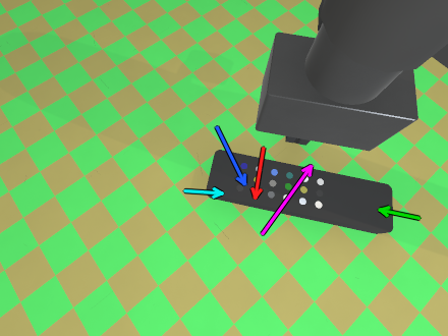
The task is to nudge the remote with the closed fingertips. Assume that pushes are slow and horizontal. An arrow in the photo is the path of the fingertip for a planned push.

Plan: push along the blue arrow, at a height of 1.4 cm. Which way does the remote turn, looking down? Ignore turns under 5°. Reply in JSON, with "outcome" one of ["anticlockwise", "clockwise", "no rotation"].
{"outcome": "anticlockwise"}

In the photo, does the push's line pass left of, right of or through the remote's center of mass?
Left of it

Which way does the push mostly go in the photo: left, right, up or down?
down

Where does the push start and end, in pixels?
From (216, 127) to (244, 183)
